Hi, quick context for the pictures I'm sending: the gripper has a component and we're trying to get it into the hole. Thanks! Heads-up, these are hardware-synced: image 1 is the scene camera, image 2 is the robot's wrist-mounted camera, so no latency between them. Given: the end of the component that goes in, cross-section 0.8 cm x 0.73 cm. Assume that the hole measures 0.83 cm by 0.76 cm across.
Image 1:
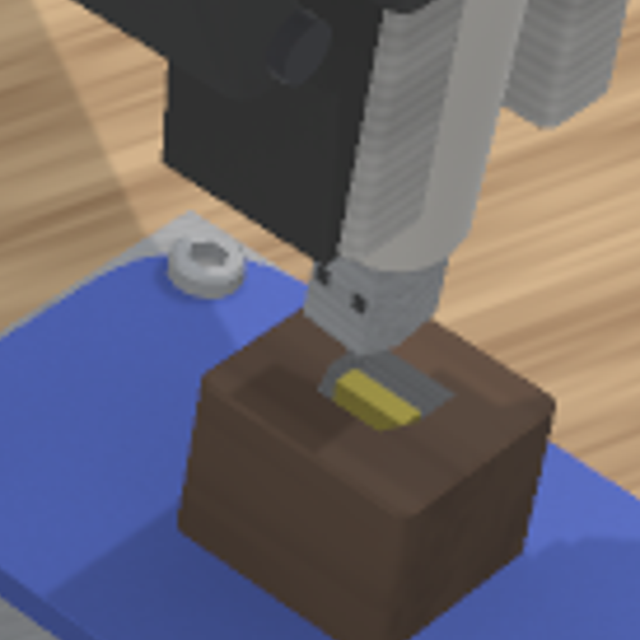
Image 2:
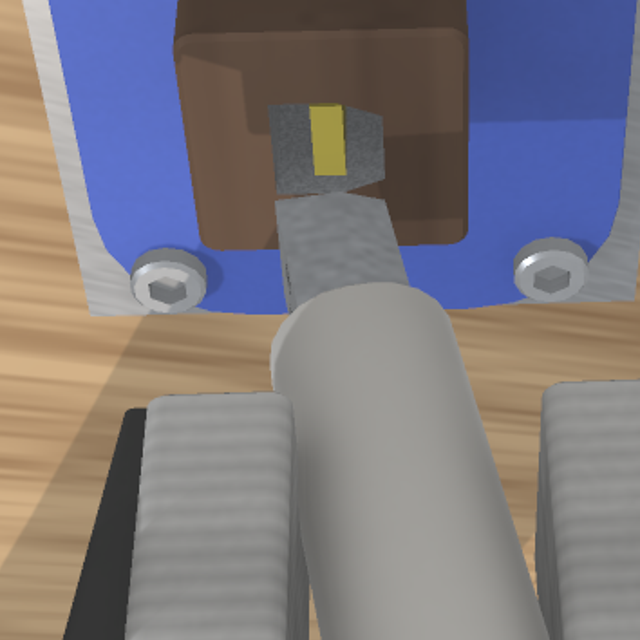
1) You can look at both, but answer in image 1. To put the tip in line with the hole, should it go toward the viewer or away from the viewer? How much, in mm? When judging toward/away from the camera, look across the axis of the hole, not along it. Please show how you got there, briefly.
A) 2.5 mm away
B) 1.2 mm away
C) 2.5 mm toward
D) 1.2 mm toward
Image 1: tip at (362, 310), hole at (380, 388)
Image 2: tip at (332, 238), hole at (328, 149)
Let g be the gap along the axis, d the offset away from image 1's camera, and s the offset to the right in image 1
s ≈ -2.4 mm
In image 1 it looks 5.3 mm out along the axis: 0.76 g + 0.65 d = 5.3
In image 2 it looks 0.4 mm across the axis (right is positive): -0.82 d - 0.57 s = 0.4
Solving: g = 6.0 mm, d = 1.2 mm
Answer: D
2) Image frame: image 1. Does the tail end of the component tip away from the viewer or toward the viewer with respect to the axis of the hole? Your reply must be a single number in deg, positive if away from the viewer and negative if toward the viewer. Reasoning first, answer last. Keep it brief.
Tip at (362, 310)
10 mm back along its center line: (381, 225)
If it were straight, that would be at (383, 205)
The difference has a component of 17.5 px toward the viewer
At about 8.61 px/mm, that's 17.5 / 8.61 = 2.0 mm
Its tail end leans asin(2.0 / 10) = 12° that way, so its tip points away from the viewer
Answer: -12
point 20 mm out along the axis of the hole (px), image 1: (422, 179)
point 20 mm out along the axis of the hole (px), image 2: (325, 369)
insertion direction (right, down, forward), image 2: [-0.05, -0.73, 0.68]
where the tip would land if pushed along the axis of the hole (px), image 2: (333, 177)
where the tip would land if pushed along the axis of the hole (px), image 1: (350, 371)
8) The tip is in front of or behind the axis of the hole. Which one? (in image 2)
behind
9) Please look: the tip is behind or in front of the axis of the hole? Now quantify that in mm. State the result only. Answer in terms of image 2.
2.6 mm behind
